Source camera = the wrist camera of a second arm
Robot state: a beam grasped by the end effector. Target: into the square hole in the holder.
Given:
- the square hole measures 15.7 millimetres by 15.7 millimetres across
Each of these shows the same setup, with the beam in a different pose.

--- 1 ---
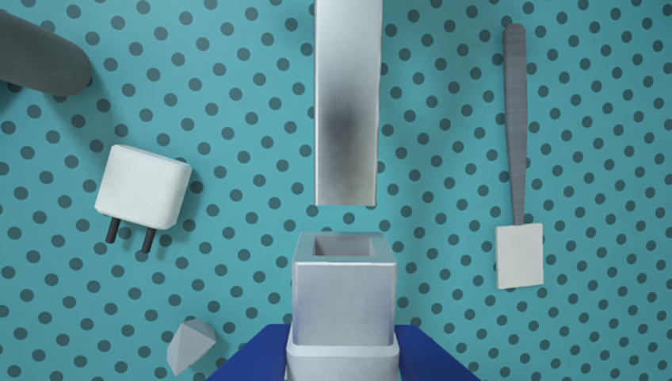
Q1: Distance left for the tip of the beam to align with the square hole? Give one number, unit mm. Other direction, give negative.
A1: 0.0
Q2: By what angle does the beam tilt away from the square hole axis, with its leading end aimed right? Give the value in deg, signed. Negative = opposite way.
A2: 0
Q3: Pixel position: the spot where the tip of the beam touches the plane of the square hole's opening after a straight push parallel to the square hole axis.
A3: (343, 245)
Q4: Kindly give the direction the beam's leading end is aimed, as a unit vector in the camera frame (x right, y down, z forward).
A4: [-0.01, 0.98, 0.18]

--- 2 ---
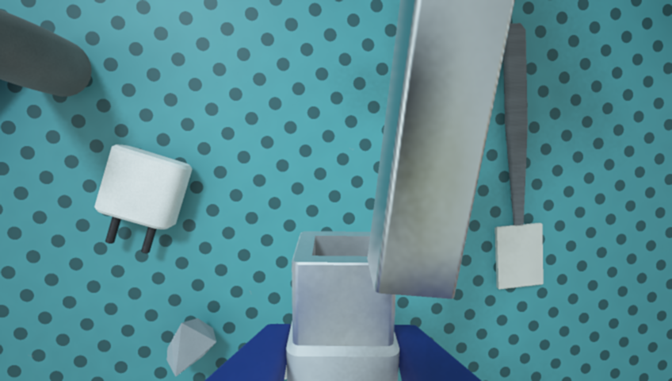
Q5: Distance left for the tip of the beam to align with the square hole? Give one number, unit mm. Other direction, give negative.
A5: 14.8
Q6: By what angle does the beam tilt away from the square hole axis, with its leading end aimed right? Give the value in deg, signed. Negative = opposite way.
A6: -5
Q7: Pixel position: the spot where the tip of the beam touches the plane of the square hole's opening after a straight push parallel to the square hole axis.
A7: (406, 281)
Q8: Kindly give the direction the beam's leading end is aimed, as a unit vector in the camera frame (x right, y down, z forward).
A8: [-0.09, 0.96, 0.26]

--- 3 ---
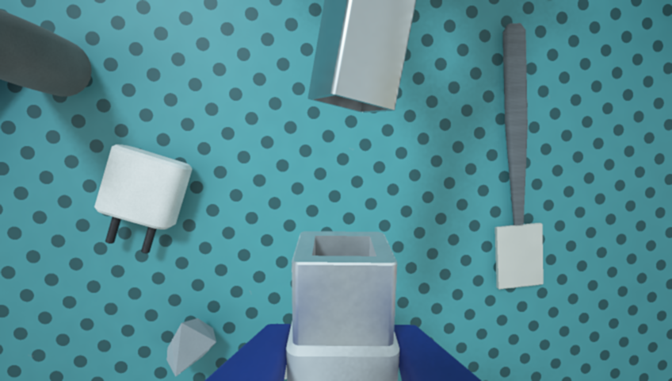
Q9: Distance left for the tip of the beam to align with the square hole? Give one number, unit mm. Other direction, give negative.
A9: 0.9
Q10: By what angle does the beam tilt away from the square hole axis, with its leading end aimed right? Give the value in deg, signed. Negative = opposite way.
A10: -9
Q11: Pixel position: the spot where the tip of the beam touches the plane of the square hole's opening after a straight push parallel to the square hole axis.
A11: (346, 258)
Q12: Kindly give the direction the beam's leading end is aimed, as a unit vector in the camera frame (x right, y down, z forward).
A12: [-0.18, 0.98, 0.10]

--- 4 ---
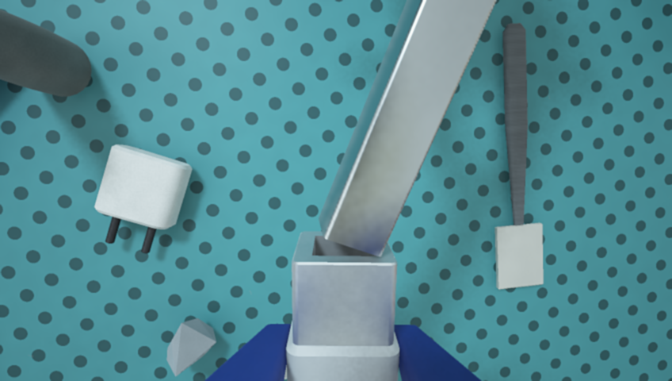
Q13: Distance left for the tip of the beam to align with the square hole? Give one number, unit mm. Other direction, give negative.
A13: 1.2
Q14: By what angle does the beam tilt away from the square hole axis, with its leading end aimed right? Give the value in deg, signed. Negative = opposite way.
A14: -21
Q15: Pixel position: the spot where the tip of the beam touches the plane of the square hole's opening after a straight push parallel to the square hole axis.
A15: (347, 249)
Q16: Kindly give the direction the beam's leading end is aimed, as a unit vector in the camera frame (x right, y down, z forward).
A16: [-0.37, 0.91, 0.18]

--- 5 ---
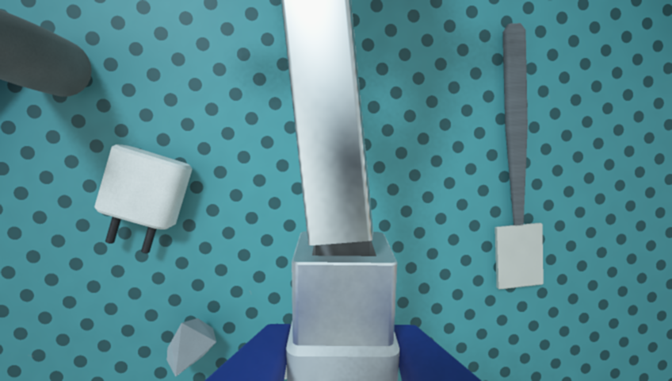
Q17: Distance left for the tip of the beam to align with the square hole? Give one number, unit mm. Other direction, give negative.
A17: -0.2
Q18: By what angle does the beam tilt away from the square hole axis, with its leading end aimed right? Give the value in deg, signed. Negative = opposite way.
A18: 7
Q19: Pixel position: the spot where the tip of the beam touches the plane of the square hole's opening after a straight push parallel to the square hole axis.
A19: (342, 252)
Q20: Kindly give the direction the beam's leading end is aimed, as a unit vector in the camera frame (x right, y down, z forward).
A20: [0.10, 0.99, 0.08]

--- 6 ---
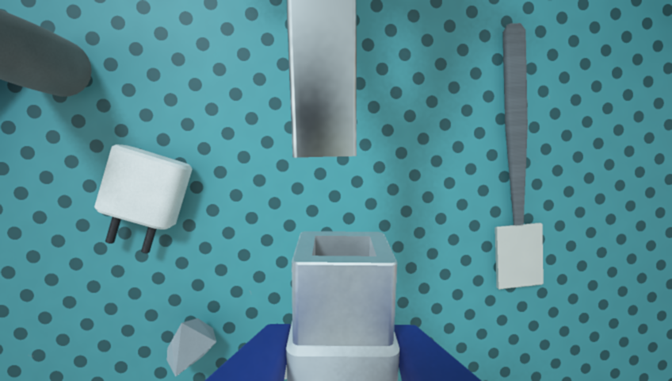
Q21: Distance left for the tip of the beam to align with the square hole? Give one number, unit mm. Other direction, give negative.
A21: -5.5
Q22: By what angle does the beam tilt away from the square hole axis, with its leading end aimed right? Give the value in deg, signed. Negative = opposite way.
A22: 2
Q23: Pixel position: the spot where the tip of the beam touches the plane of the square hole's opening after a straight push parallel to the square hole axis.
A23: (322, 245)
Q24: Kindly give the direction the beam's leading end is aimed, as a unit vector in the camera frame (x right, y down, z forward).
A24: [0.01, 0.98, 0.21]
